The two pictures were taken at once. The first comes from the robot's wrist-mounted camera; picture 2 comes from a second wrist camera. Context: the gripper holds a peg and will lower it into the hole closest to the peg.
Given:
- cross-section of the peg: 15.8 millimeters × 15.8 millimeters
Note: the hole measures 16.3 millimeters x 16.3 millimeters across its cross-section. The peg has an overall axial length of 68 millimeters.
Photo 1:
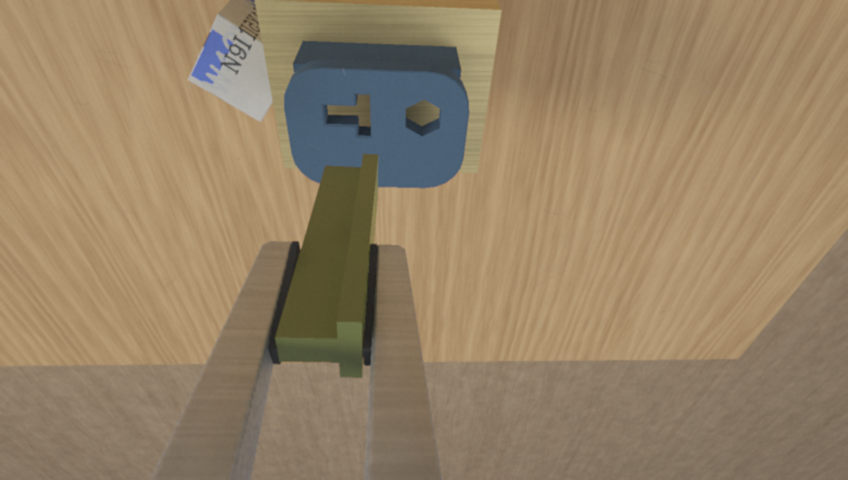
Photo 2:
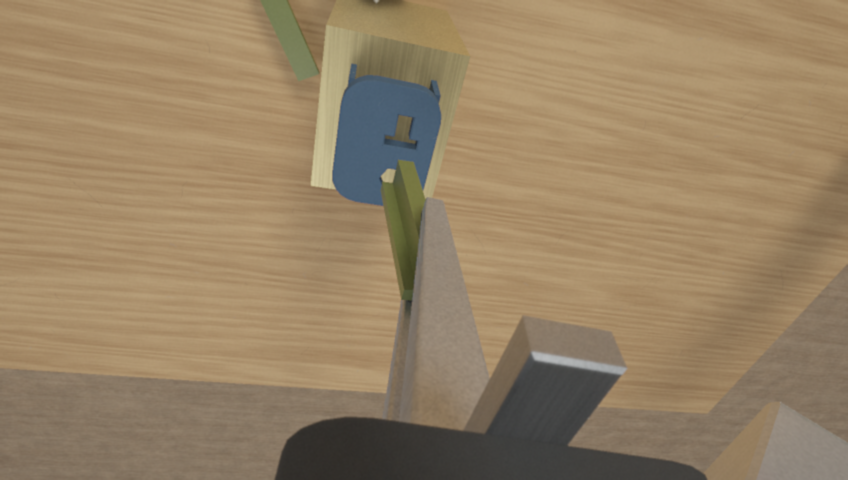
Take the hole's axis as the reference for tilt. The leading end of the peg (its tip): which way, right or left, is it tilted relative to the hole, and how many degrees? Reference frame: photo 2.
Left, 6°

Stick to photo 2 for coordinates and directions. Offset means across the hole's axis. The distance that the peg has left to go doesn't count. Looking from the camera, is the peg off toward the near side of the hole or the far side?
Far side

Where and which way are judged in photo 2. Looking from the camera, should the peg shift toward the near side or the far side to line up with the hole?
Near side

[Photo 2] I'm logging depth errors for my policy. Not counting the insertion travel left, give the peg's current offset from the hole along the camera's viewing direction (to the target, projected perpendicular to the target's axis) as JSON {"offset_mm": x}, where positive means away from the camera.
{"offset_mm": 4.1}

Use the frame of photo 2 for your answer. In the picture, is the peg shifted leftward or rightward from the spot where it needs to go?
It's shifted leftward.
